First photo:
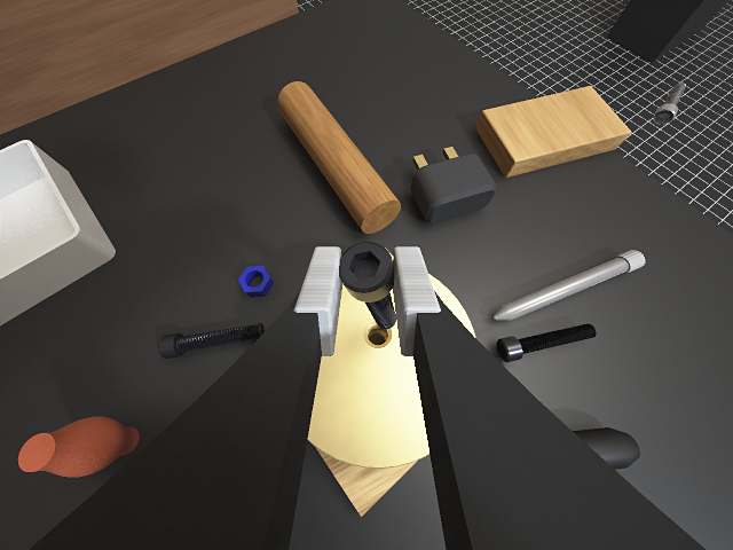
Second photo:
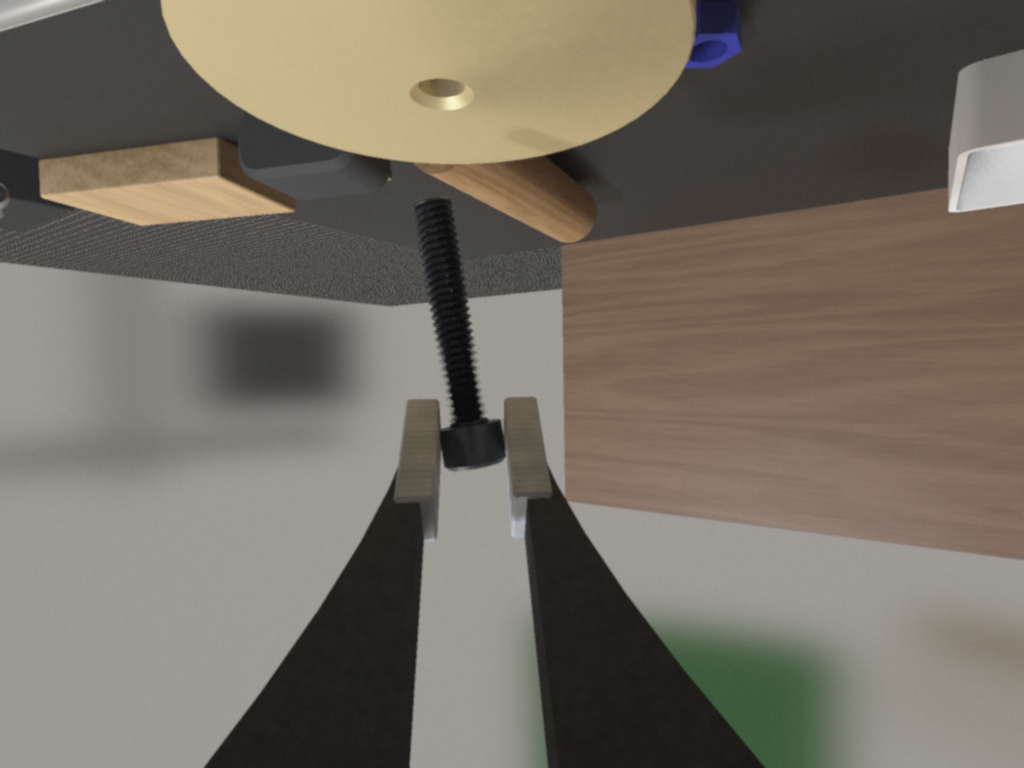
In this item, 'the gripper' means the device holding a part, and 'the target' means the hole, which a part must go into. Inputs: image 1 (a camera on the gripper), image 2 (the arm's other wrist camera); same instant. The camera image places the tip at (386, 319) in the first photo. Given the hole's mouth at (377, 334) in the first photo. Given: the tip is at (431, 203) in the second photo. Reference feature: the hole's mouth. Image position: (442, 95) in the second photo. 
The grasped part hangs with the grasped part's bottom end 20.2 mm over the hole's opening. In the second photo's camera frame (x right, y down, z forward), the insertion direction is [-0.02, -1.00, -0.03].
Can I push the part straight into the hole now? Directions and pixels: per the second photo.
No. Tilt the part's rear end 8° left and 2° farther from the camera, pivoting on its tip. Shift the part 2.4 mm right and 1.1 mm closer to the camera. Then push it straight in.

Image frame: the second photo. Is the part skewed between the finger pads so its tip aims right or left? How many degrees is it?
Left, 8°
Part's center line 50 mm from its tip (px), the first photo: (365, 267)
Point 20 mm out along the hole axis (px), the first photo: (379, 321)
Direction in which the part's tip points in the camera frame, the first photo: [0.15, 0.36, 0.92]
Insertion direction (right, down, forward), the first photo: [0.00, 0.40, 0.92]
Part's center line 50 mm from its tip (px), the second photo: (474, 457)
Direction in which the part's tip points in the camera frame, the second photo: [-0.17, -0.99, -0.01]
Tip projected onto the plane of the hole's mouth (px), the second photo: (429, 97)
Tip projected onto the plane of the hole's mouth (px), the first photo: (383, 331)

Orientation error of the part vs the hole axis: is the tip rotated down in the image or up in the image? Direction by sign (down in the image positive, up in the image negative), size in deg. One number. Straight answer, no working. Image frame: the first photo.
-2
